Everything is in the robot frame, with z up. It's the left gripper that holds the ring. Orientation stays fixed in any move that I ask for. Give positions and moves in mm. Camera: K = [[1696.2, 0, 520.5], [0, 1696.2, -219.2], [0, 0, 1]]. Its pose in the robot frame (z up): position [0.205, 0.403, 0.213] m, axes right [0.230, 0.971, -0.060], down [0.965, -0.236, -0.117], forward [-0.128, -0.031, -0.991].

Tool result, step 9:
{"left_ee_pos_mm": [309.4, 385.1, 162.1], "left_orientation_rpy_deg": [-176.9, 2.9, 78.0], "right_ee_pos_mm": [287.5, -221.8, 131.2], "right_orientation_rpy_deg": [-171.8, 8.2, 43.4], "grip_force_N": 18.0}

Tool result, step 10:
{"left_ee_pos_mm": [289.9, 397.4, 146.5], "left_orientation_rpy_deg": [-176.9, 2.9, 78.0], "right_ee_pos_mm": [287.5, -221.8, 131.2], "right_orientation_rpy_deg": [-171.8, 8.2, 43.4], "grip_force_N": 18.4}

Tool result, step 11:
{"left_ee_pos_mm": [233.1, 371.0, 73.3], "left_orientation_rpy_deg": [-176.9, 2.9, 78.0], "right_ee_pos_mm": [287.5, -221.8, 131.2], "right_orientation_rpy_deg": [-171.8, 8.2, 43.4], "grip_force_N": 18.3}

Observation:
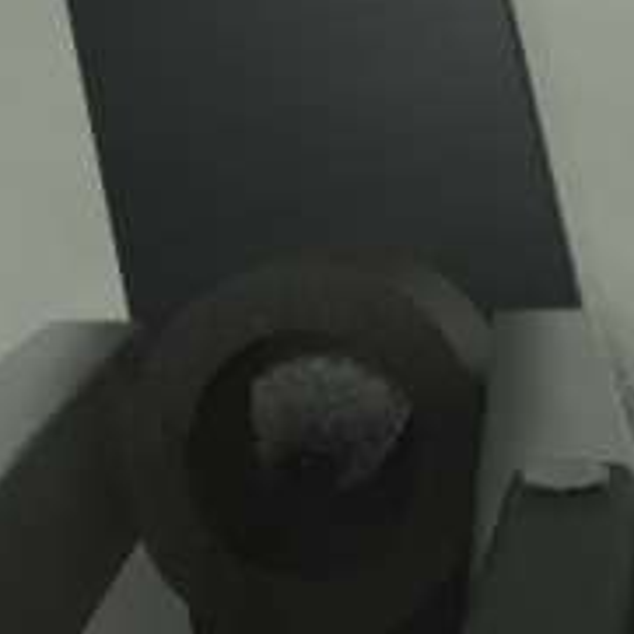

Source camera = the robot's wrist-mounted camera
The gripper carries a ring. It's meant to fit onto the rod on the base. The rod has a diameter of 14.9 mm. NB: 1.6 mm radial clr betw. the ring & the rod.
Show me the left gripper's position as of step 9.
[309.4, 385.1, 162.1]

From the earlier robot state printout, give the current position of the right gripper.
[287.5, -221.8, 131.2]

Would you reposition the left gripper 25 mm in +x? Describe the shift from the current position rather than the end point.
[25.0, 0.0, 0.0]
